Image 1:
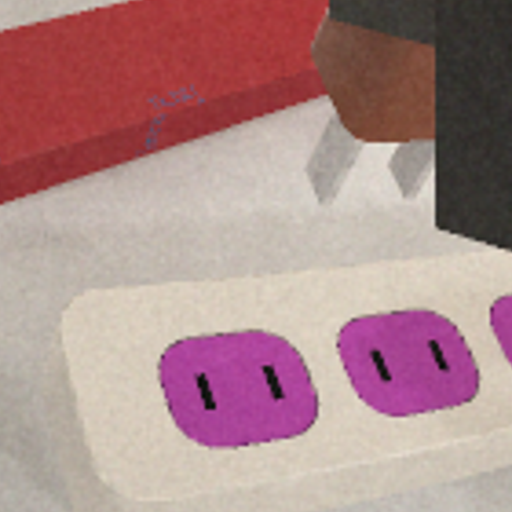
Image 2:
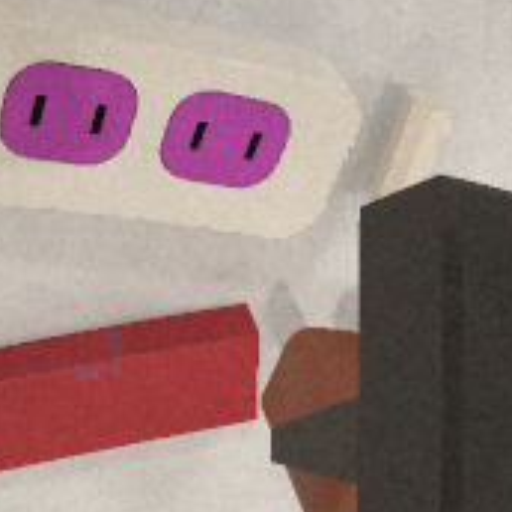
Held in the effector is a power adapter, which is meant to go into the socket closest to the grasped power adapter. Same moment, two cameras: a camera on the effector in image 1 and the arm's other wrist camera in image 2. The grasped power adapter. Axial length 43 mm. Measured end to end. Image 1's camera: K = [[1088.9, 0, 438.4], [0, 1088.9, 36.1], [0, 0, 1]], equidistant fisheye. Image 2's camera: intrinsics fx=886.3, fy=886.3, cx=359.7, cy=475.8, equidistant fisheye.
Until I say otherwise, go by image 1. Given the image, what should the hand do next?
Move the power adapter 0.9 mm to the left and 0.8 mm away from the viewer. Then push it straight in.
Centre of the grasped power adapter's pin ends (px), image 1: [359, 186]
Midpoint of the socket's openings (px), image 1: [239, 386]
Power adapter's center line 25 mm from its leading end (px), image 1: [433, 53]
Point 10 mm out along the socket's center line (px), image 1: [255, 357]
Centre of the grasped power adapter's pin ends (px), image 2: [308, 297]
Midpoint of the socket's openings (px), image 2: [225, 141]
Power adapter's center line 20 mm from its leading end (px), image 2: [348, 379]
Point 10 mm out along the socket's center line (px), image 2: [237, 163]
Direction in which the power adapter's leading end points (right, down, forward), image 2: [-0.34, -0.74, 0.57]
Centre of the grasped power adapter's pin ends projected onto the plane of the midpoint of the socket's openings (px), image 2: [227, 136]
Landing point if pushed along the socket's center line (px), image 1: [242, 392]
